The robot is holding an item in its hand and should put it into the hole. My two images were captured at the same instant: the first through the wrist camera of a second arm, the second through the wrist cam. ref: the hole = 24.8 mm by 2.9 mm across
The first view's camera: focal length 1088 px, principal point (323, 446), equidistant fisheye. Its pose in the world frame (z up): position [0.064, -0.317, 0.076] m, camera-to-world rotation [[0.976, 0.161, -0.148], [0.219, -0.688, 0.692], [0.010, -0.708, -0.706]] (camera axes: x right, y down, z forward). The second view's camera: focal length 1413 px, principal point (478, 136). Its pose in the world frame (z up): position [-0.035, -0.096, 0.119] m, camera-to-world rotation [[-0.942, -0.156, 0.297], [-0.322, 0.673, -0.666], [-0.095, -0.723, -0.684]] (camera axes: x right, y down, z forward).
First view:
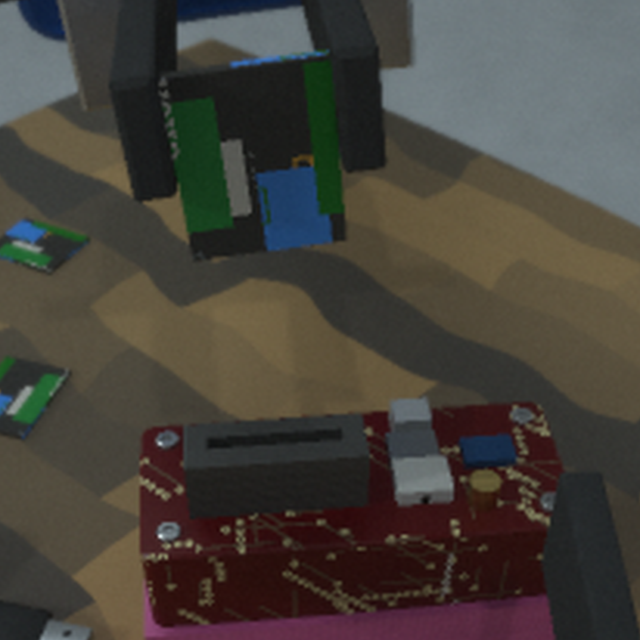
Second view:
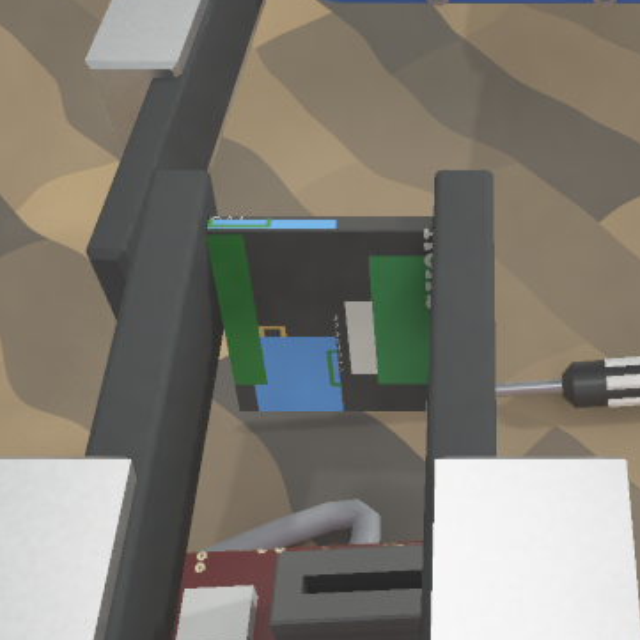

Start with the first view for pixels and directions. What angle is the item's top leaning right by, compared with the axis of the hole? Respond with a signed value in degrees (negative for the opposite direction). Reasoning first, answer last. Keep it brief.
Bottom at (269, 247)
30 mm back along its center line: (245, 76)
If it were straight, that would be at (265, 73)
The difference has a component of 20.5 px left
At about 7.18 px/mm, that's 20.5 / 7.18 = 2.9 mm
Its top leans asin(2.9 / 30) = 6° that way, so its bottom points right
So: -6
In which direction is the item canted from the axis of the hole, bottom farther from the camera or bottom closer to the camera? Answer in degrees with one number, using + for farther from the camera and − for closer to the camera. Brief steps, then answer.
Bottom at (269, 247)
30 mm back along its center line: (245, 76)
If it were straight, that would be at (265, 73)
The difference has a component of 1.0 px closer to the camera
At about 2.99 px/mm, that's 1.0 / 2.99 = 0.3 mm
Its top leans asin(0.3 / 30) = 1° that way, so its bottom points farther from the camera
So: 1
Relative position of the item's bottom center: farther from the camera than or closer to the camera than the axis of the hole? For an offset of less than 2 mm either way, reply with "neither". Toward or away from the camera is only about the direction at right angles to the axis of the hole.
neither
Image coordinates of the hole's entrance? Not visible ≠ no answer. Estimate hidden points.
(274, 438)
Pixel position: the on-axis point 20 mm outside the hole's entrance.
(272, 354)
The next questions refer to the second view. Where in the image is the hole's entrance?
(388, 580)
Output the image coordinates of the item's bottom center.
(340, 404)
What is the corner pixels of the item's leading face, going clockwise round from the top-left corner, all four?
(242, 397), (439, 397), (439, 412), (240, 412)
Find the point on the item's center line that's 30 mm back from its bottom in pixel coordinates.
(321, 235)
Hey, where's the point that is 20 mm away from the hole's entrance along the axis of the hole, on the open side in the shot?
(367, 503)
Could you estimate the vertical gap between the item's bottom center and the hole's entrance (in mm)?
41.8 mm
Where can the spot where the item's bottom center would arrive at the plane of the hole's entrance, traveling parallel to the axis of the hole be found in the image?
(388, 580)
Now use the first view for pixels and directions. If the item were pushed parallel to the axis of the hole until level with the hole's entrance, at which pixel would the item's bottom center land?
(275, 438)
